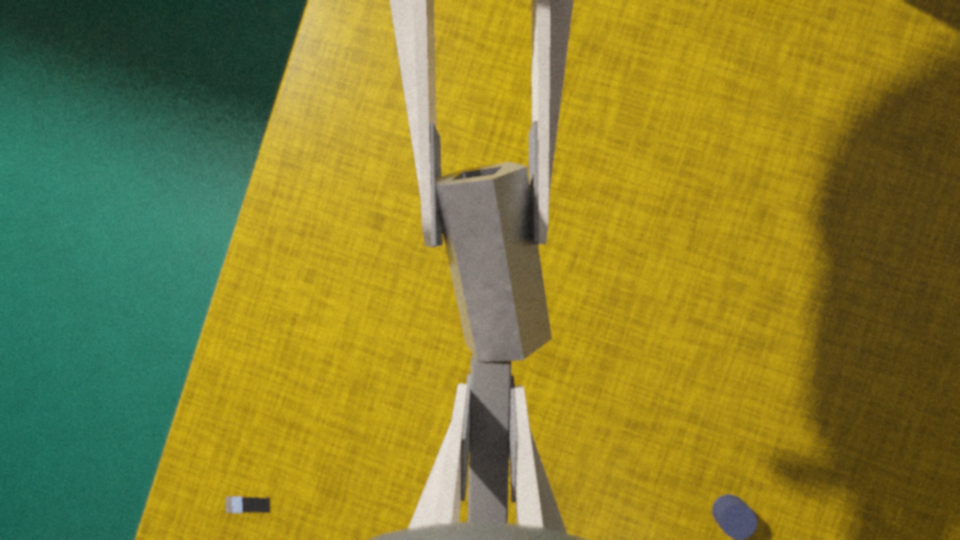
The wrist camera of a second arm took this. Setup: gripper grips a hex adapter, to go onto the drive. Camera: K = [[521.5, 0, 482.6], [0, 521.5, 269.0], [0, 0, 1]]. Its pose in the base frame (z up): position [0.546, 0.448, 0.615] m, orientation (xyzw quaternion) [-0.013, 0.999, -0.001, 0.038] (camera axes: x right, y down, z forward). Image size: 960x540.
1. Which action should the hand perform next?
Tilt the hex adapter's rear end 11° right and 15° to the far side, pivoting on its leading end. Roll it 13° counterclockwise, as seen from its rear end. Shift the hex adapter 4.0 mm left and 3.7 mm to the near side. Then slide it straight on.
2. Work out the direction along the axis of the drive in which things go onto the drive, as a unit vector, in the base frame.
[0.00, 1.00, -0.08]
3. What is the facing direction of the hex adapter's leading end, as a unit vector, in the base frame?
[-0.17, 0.92, -0.34]
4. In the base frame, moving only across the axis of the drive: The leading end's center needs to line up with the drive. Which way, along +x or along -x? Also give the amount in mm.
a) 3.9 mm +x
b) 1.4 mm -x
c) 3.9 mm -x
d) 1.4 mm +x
a
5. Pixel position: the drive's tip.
[491, 359]
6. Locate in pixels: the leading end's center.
[508, 341]
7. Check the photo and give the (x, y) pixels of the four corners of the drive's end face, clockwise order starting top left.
[472, 353], [510, 354], [511, 364], [470, 363]
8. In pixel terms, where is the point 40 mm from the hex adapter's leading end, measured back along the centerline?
[479, 183]
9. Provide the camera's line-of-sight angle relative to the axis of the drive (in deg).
76°
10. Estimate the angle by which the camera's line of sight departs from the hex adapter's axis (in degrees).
63°
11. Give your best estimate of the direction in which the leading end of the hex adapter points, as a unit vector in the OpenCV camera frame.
[0.17, 0.93, 0.33]
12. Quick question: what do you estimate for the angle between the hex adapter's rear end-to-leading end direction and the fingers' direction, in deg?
18°
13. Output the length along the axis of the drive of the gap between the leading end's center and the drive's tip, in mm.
3.5 mm
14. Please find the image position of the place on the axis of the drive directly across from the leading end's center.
[491, 344]
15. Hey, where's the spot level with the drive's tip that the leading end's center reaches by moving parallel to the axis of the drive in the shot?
[507, 355]
